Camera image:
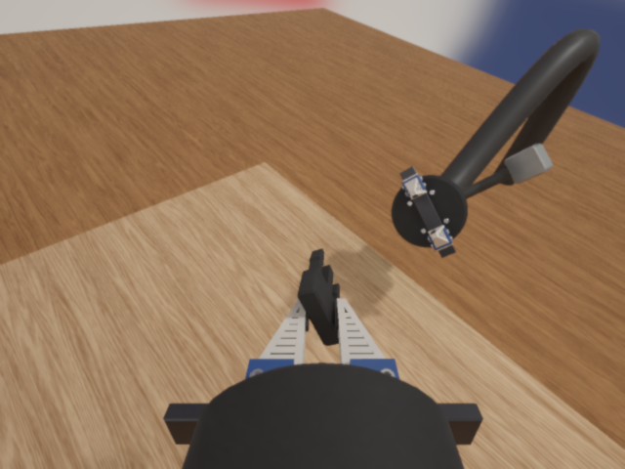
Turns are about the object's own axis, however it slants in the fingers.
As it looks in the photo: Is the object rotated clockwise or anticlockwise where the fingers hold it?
anticlockwise
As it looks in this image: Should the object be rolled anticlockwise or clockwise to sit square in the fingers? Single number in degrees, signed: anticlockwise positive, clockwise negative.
-21
